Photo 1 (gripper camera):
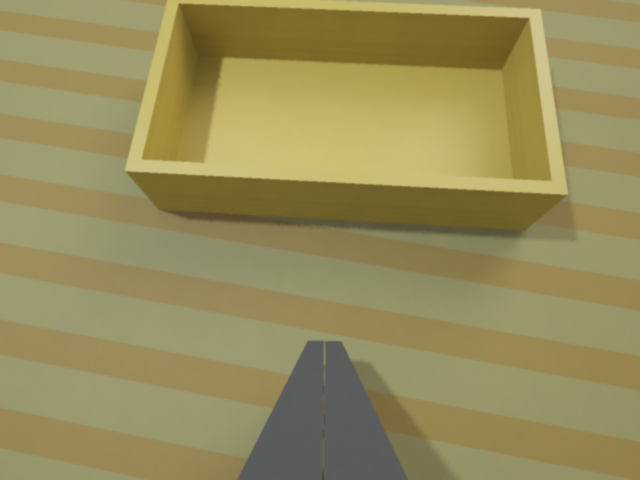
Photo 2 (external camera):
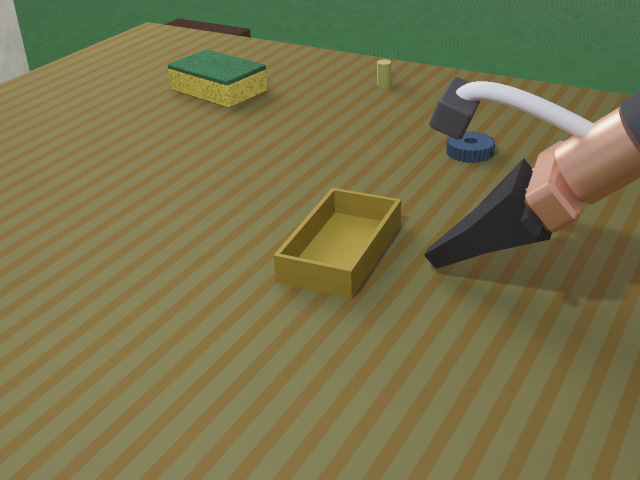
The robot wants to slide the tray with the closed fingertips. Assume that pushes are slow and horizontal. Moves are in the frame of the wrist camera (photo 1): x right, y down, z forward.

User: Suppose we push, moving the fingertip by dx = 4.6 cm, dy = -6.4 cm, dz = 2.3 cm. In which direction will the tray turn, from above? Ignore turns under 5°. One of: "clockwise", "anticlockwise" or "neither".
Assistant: anticlockwise

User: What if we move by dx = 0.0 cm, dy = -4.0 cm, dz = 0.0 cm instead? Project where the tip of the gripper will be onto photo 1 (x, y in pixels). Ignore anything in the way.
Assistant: (324, 218)

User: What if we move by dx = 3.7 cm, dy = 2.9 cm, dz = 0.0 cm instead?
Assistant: (457, 463)
